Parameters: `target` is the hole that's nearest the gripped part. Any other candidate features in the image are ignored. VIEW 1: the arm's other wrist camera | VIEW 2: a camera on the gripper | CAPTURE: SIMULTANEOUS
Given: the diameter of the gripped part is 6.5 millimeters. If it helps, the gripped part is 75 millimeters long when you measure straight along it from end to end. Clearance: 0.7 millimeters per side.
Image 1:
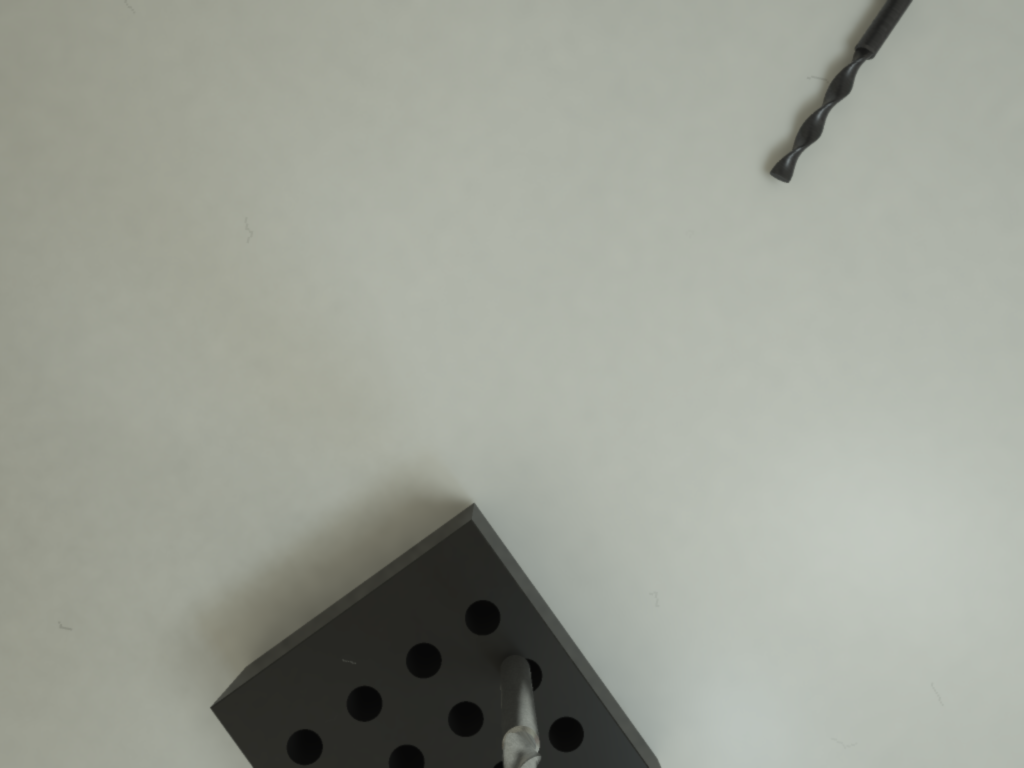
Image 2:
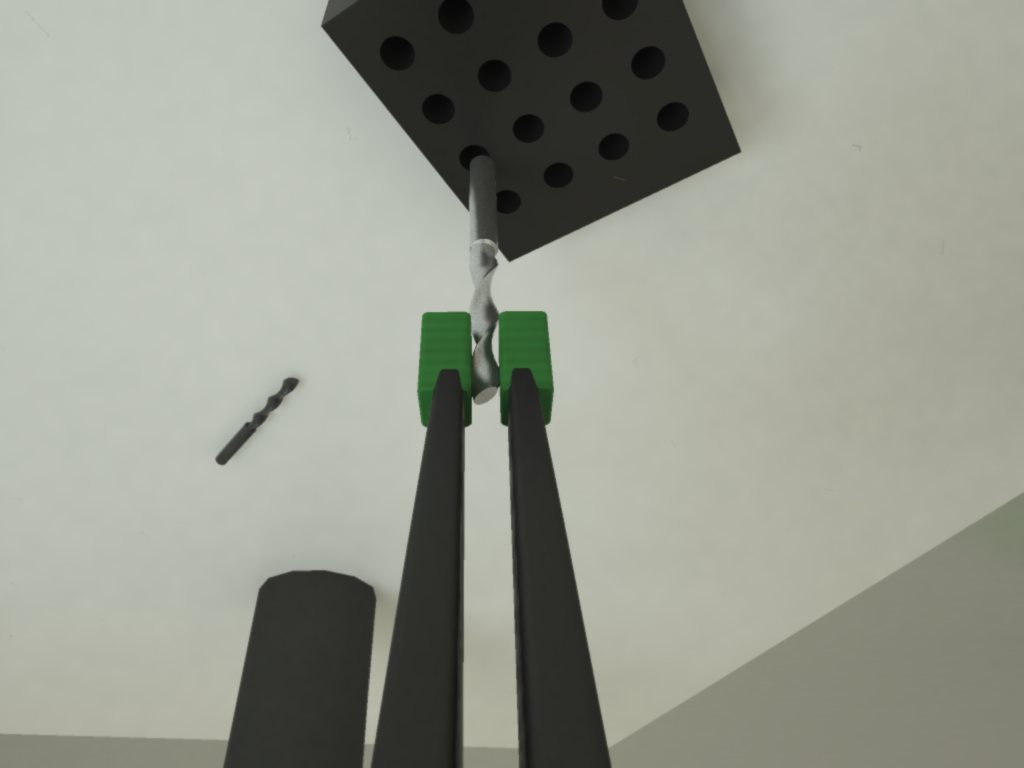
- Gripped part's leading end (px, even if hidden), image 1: x=514, y=668
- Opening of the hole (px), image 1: x=524, y=676
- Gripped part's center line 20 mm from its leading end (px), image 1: x=518, y=709
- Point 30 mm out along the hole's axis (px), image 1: x=532, y=744
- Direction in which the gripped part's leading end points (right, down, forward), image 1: [-0.03, 0.01, 1.00]
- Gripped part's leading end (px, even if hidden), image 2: x=482, y=165
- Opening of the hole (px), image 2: x=474, y=158
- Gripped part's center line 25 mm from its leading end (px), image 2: x=483, y=227
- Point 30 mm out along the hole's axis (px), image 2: x=474, y=234
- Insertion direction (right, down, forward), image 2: [-0.04, -0.77, 0.64]
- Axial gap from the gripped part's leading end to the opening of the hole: 0.000 m
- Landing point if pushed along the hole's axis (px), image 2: x=482, y=164
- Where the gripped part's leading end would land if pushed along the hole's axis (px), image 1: x=514, y=668
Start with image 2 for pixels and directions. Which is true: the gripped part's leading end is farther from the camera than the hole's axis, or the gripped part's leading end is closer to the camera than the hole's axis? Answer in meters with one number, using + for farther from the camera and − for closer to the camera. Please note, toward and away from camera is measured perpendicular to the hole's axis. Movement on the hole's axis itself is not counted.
+0.002
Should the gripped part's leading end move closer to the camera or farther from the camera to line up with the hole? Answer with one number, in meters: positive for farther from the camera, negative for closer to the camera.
-0.002
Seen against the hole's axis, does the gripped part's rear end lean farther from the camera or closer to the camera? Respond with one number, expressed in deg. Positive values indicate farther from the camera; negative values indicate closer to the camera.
0
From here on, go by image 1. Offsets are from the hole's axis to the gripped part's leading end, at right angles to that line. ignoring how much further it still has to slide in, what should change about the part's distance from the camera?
make it farther
